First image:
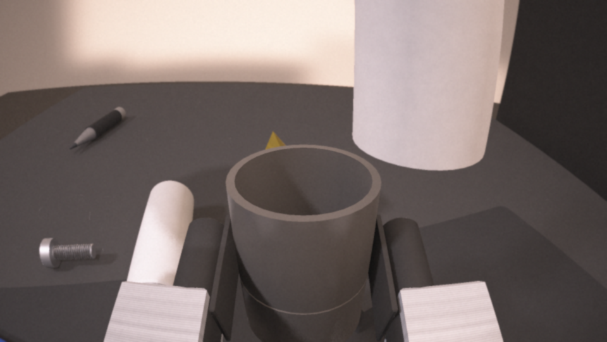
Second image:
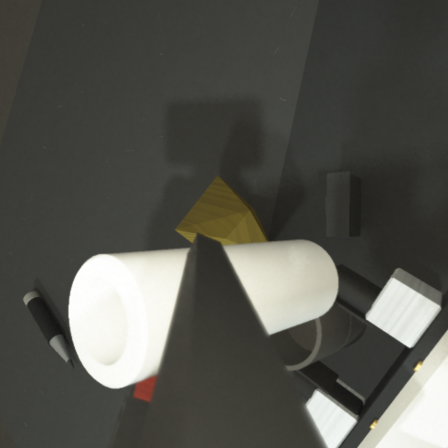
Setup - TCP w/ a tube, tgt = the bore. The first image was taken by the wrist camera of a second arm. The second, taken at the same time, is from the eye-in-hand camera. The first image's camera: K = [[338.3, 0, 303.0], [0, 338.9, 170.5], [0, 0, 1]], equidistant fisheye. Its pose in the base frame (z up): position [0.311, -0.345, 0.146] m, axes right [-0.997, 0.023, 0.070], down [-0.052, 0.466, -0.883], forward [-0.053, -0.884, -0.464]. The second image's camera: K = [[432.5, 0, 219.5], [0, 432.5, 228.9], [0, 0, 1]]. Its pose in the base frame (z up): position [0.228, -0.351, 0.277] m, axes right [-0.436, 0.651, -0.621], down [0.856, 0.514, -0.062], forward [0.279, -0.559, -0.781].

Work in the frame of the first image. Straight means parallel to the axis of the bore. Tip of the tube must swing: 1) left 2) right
1

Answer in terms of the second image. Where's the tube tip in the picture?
(301, 279)

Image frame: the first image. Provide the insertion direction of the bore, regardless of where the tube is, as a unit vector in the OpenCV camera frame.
[0.00, 0.88, 0.47]

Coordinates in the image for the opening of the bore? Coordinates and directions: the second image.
(282, 327)

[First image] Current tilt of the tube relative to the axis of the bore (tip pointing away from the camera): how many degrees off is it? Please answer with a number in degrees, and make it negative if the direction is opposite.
0

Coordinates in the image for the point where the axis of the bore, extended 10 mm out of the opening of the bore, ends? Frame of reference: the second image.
(270, 331)

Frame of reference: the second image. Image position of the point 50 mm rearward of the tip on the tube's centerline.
(219, 296)

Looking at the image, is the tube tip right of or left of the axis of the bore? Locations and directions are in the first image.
right

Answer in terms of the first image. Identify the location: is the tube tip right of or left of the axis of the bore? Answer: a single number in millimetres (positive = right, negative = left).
27.3

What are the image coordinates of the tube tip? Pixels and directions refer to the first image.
(419, 138)

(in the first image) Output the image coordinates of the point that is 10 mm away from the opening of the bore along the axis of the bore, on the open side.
(303, 137)

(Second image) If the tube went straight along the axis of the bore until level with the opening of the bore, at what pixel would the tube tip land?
(313, 277)

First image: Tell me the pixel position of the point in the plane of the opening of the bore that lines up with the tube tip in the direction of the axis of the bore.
(413, 176)

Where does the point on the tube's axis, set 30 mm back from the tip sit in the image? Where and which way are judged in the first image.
(428, 11)

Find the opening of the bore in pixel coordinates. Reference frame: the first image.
(303, 175)

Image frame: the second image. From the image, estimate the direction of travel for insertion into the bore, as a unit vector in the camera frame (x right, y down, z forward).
[0.65, 0.00, 0.76]
